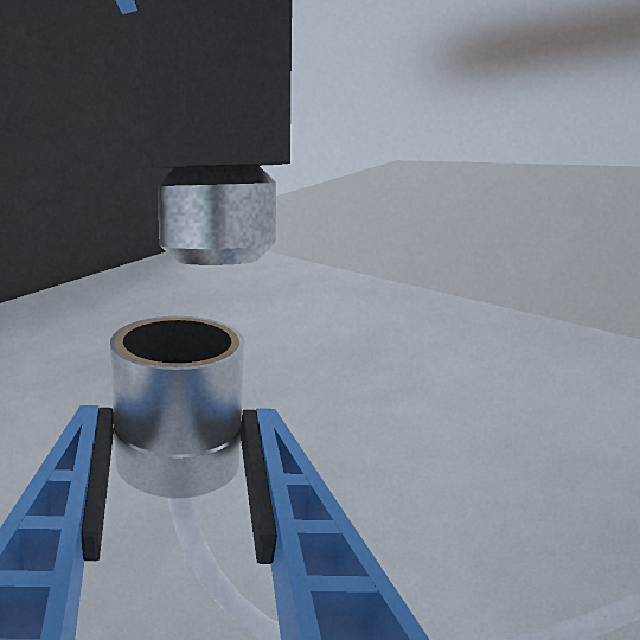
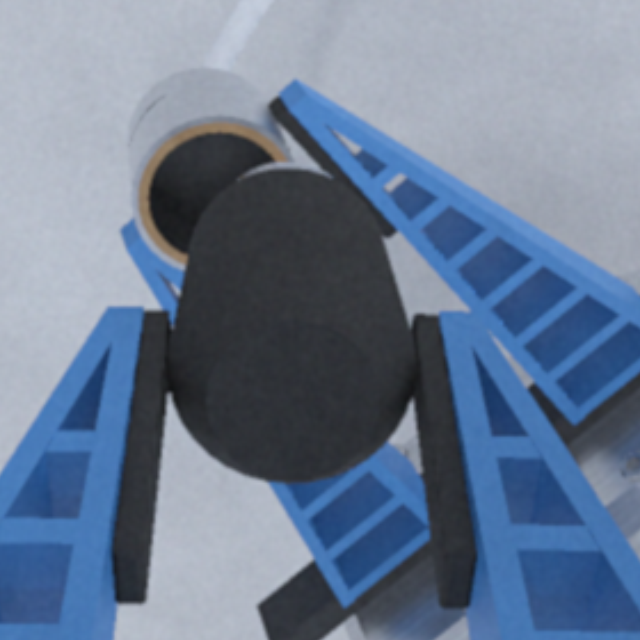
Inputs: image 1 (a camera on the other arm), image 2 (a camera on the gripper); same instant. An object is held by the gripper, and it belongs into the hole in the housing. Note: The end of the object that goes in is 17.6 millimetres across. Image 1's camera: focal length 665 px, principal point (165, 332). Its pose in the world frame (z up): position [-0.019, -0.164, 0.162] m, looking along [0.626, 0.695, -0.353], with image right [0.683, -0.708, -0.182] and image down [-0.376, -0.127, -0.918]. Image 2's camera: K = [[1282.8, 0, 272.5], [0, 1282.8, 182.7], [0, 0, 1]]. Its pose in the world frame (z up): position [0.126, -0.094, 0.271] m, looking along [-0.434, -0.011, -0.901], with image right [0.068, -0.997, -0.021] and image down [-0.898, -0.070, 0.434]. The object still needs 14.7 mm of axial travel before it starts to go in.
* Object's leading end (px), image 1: (217, 260)
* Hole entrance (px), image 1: (177, 340)
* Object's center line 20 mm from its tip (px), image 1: (215, 123)
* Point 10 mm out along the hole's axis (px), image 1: (177, 283)
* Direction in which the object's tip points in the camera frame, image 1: [0.03, 0.98, 0.22]
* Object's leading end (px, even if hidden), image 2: (286, 229)
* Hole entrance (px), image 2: (217, 197)
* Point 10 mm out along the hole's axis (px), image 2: (224, 227)
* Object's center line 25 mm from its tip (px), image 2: (288, 296)
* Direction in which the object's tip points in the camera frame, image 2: [0.00, -0.24, 0.97]
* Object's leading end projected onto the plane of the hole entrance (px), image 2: (270, 186)
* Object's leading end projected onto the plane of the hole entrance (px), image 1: (215, 348)
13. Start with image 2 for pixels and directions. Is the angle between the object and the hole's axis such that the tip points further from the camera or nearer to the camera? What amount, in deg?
9° further
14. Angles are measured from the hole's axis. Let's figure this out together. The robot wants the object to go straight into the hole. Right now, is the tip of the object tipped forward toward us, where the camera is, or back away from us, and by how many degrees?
Back away from us, 9 degrees.
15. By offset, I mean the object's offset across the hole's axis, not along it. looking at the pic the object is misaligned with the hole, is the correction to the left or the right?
to the left
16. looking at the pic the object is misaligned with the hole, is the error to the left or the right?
to the right
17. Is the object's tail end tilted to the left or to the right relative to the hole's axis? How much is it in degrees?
5° left
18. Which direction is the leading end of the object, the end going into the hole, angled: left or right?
right
